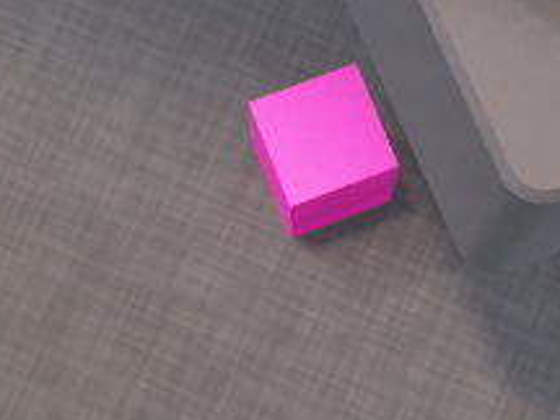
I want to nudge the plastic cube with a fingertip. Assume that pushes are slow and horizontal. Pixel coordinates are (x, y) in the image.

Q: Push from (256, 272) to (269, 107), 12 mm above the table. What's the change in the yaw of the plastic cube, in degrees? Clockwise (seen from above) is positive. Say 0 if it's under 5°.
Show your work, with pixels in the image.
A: In the image, it goes mostly up.
The center of mass is at (322, 154). Projected to the push's height, it's at (322, 159).
The push's line passes left of the center of mass.
Pushing up, left of the center of mass, turns it clockwise.
Answer: 18
